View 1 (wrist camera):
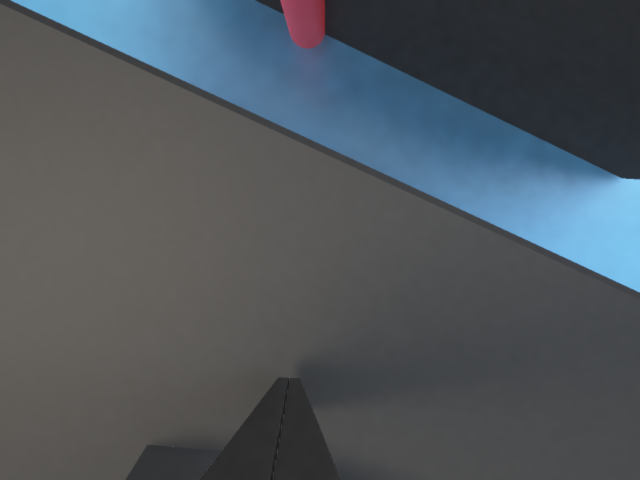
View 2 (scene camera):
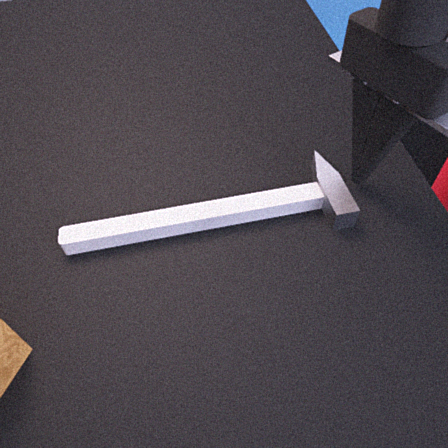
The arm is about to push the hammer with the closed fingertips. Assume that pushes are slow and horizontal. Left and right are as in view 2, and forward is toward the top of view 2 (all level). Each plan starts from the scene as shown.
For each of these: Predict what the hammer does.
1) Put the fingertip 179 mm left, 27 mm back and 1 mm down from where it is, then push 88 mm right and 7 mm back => It slides, and turns counterclockwise by about 15° (seen from above).
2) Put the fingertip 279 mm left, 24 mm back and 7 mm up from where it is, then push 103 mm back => It slides, and turns counterclockwise by about 15° (seen from above).
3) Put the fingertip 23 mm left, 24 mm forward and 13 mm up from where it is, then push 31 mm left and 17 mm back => It slides, and turns counterclockwise by about 20° (seen from above).
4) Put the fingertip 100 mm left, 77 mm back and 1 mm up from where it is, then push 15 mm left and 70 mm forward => It slides, and turns clockwise by about 35° (seen from above).
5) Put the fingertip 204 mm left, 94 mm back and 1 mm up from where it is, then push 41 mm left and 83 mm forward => It slides, and turns clockwise by about 20° (seen from above).
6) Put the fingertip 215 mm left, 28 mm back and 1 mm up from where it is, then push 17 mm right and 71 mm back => It slides, and turns counterclockwise by about 20° (seen from above).
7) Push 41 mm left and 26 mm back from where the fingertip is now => It slides along with almost no turn.
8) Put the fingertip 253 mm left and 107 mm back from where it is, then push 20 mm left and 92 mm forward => It slides, and turns clockwise by about 20° (seen from above).
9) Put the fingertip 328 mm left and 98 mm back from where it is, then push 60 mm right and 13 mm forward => It slides along with almost no turn.
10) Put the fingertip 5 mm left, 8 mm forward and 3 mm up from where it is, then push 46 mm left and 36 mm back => It slides along with almost no turn.
